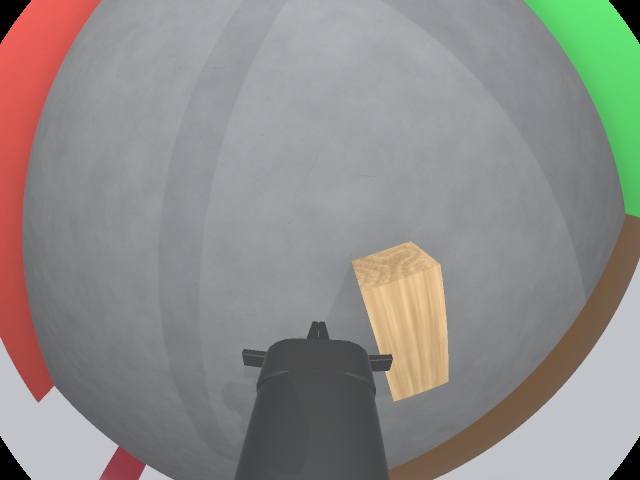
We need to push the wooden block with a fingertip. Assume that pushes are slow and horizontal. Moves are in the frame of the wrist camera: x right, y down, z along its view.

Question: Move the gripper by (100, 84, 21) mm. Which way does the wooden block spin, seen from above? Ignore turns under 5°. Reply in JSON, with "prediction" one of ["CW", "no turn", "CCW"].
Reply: {"prediction": "CCW"}
